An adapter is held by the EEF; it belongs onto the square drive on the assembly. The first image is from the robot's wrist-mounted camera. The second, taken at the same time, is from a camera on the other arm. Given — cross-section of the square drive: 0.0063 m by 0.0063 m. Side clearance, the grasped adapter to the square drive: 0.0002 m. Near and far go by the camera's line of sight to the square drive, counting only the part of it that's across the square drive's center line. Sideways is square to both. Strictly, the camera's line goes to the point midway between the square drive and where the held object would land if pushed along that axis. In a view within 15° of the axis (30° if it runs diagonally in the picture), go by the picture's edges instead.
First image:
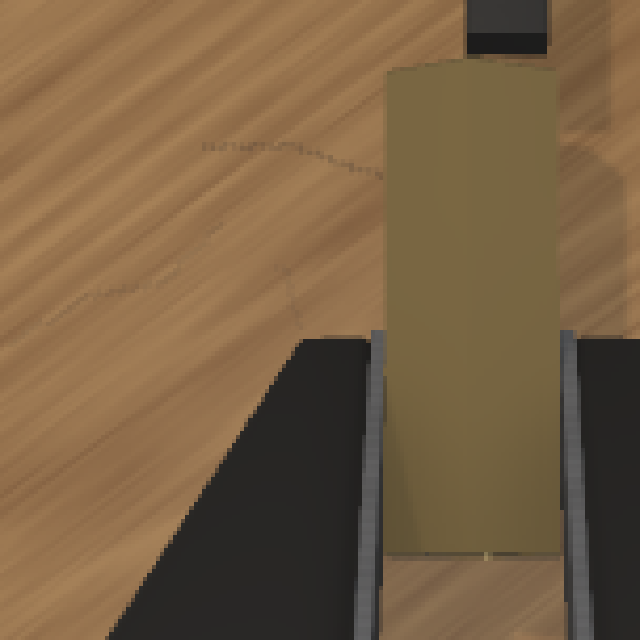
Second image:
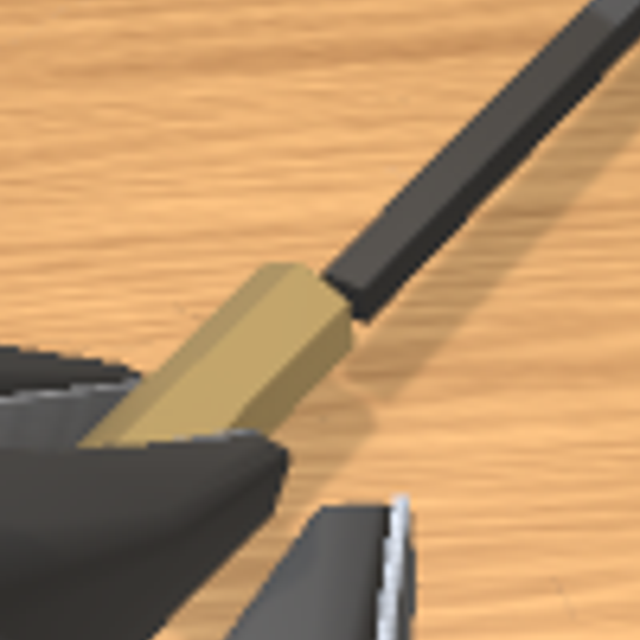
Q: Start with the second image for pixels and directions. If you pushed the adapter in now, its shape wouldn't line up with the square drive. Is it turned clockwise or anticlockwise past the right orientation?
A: It's turned clockwise past it.
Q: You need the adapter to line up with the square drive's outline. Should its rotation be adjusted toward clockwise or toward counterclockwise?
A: It should be adjusted toward counterclockwise.
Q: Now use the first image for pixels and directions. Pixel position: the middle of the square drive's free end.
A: [506, 45]
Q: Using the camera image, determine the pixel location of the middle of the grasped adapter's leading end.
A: [473, 82]
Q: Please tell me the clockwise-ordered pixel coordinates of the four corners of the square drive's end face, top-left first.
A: [465, 32], [550, 32], [547, 57], [465, 57]
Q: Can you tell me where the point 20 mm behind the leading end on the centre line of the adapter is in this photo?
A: [473, 341]
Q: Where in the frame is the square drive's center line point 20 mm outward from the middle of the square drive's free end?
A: [507, 302]
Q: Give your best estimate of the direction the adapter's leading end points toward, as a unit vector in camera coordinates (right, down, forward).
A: [0.00, -0.99, 0.15]
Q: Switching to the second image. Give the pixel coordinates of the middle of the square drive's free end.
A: [344, 298]
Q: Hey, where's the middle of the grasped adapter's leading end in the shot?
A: [311, 303]
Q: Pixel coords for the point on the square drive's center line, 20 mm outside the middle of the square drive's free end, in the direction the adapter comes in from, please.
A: [239, 405]
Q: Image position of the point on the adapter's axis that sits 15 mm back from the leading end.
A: [232, 383]
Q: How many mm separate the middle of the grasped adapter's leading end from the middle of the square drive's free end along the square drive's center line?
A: 3.1 mm
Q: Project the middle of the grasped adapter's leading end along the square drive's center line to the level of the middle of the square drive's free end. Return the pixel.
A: [326, 287]
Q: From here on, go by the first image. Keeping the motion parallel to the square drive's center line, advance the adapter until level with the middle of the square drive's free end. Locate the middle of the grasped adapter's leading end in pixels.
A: [473, 43]
